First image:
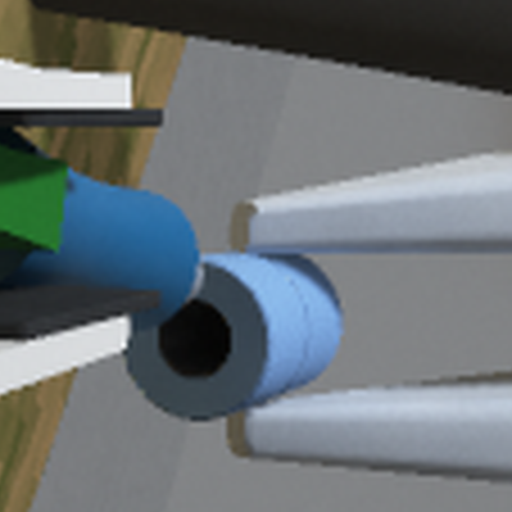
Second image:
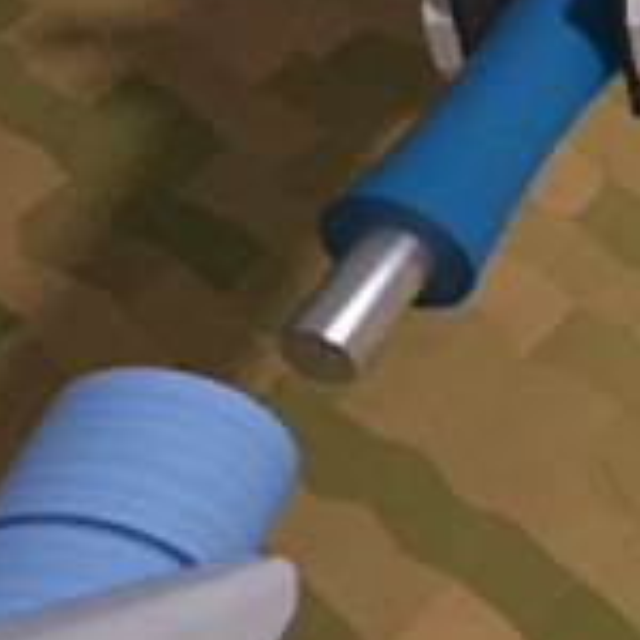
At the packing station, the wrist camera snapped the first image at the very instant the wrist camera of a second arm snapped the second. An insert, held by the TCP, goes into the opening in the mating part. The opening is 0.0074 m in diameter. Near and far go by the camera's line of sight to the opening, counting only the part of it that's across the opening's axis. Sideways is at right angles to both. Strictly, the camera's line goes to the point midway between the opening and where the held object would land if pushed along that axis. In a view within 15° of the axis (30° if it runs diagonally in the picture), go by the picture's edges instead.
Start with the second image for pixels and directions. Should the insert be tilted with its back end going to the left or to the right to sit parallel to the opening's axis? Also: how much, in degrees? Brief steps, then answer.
Tip at (316, 357)
30 mm back along its center line: (515, 99)
If it were straight, that would be at (455, 94)
The difference has a component of 54.8 px to the right
At about 11.74 px/mm, that's 54.8 / 11.74 = 4.7 mm
Its back end leans asin(4.7 / 30) = 9° that way, so its tip points to the left
Final answer: 9° left
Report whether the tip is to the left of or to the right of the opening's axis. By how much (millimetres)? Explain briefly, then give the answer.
Tip at (316, 357), opening at (177, 437)
Gap along the axis ≈ 7.1 mm
Pushed straight in, it lands at (275, 436)
Its miss has a component of 86.5 px to the right
Scale that way ≈ 15.17 px/mm
Offset = 86.5 / 15.17 = 5.7 mm
Final answer: 5.7 mm right
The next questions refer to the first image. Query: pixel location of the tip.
(172, 275)
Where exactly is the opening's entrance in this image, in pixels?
(194, 339)
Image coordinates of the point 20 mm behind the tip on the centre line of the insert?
(91, 246)
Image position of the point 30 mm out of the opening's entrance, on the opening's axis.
(70, 370)
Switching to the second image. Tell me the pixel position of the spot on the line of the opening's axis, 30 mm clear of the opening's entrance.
(346, 148)
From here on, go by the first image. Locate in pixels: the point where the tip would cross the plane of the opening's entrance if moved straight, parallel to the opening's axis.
(198, 271)
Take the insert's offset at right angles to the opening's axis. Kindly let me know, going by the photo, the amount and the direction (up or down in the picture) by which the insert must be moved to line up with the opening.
Down, 6.6 mm
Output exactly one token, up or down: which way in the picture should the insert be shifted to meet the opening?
down
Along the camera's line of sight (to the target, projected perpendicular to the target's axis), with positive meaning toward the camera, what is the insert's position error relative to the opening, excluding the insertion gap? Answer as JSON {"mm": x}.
{"mm": 1.9}
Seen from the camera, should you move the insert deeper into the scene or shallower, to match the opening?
Deeper
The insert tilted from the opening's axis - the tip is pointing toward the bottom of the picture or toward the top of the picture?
down
